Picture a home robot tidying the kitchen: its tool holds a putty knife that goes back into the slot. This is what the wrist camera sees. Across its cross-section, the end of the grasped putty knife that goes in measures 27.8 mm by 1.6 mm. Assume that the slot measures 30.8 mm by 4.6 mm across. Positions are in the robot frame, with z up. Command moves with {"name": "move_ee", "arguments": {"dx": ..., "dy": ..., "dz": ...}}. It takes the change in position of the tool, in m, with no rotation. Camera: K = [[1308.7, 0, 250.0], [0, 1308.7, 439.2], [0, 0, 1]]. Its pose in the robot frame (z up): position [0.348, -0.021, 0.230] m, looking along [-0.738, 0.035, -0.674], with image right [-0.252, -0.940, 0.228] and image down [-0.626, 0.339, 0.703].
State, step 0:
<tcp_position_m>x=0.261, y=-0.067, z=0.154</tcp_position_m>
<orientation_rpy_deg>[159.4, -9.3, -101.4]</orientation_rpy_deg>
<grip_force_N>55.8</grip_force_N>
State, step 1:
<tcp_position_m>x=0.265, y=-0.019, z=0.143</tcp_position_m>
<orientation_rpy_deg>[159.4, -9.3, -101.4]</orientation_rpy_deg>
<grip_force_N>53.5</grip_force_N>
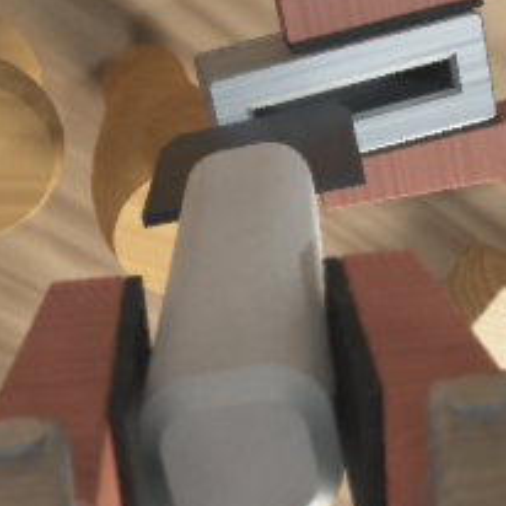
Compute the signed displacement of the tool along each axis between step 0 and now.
x=0.004, y=0.048, z=-0.011
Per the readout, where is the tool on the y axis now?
-0.019 m
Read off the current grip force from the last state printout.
53.5 N
